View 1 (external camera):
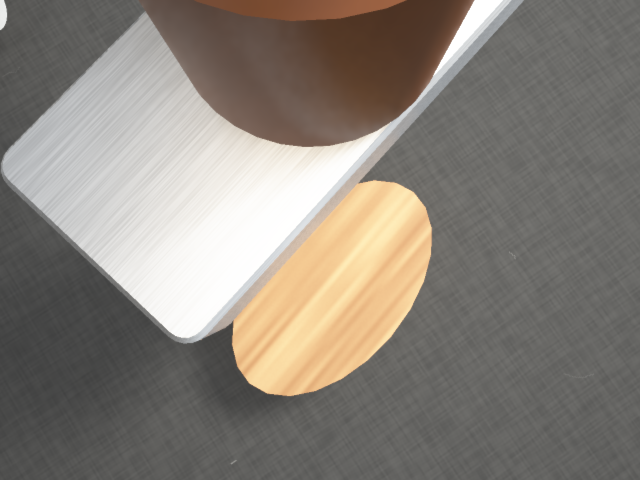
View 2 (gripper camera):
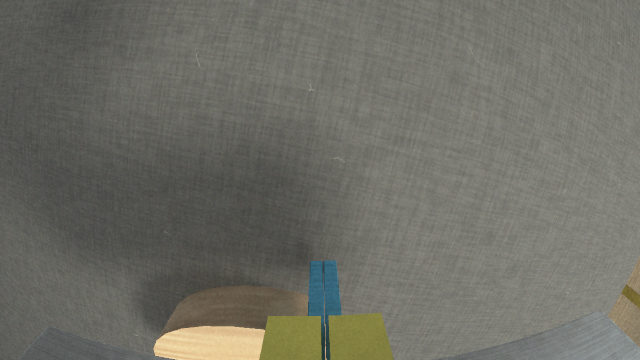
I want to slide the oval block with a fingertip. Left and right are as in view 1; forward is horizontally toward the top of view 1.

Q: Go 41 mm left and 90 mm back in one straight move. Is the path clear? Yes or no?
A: No
